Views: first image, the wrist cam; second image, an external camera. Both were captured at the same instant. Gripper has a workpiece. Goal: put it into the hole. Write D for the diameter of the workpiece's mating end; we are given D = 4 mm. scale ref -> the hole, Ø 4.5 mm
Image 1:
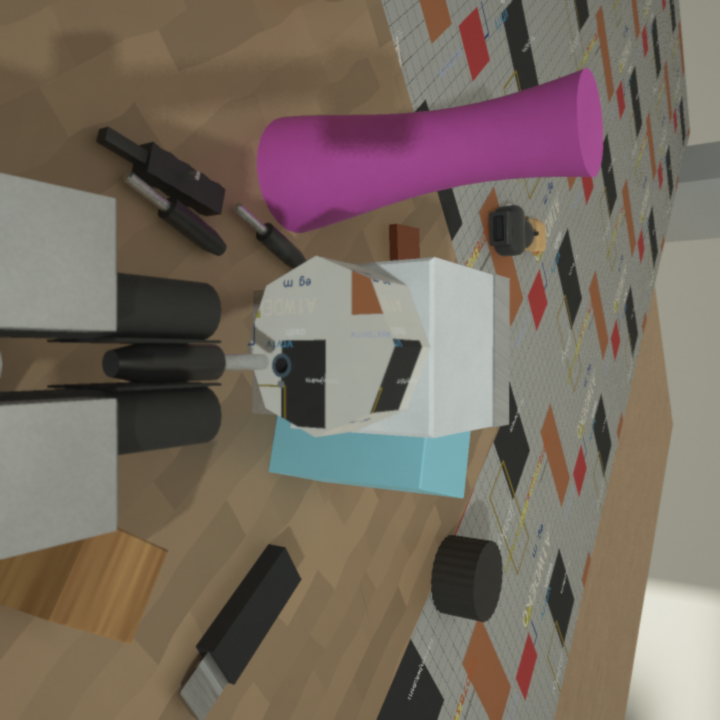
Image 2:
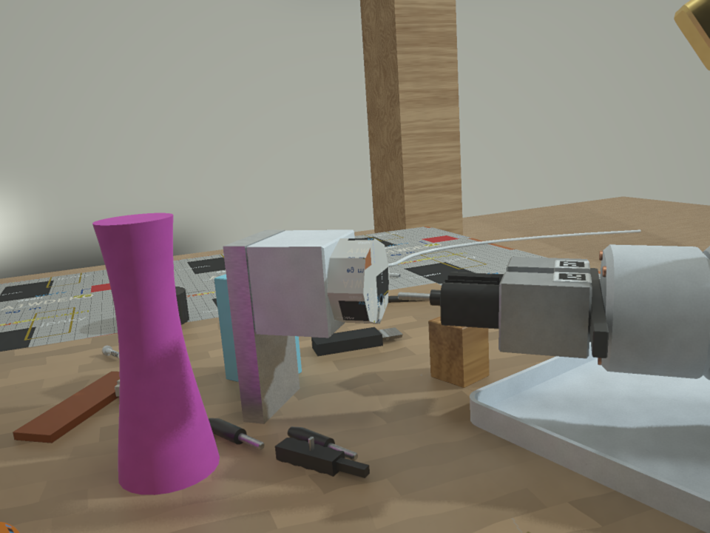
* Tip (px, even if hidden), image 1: [264, 361]
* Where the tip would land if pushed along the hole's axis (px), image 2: [380, 295]

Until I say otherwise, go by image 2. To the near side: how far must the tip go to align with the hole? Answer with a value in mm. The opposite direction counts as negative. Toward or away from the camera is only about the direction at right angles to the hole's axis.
-1.7

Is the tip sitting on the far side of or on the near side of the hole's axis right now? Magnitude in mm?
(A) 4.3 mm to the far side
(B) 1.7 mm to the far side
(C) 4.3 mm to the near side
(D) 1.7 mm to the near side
D
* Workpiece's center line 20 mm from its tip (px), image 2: [434, 297]

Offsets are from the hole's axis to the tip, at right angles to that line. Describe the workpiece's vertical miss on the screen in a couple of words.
Too far up

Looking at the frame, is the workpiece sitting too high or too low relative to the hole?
Too high
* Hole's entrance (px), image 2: [381, 299]
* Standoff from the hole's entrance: 10.2 mm
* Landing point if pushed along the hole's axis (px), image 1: [289, 362]
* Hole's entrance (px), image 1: [281, 365]

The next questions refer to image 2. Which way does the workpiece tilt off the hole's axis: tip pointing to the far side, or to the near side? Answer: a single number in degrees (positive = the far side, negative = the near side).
-1
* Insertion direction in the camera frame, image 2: [-0.94, -0.01, 0.34]

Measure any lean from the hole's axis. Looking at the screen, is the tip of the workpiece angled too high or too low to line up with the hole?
Too high

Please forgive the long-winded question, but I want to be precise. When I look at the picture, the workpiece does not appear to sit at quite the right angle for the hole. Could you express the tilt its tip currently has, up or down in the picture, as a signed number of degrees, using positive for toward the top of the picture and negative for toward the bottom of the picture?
+2°
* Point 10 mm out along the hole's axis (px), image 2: [398, 300]
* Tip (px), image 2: [398, 295]

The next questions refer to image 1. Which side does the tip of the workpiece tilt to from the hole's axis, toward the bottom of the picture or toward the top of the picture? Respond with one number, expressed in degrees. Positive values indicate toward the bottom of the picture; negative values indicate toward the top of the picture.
-1

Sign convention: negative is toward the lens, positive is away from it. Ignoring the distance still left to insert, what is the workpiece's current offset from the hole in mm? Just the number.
-2.7

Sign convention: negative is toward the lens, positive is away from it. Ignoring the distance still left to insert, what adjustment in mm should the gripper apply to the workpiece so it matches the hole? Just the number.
2.7
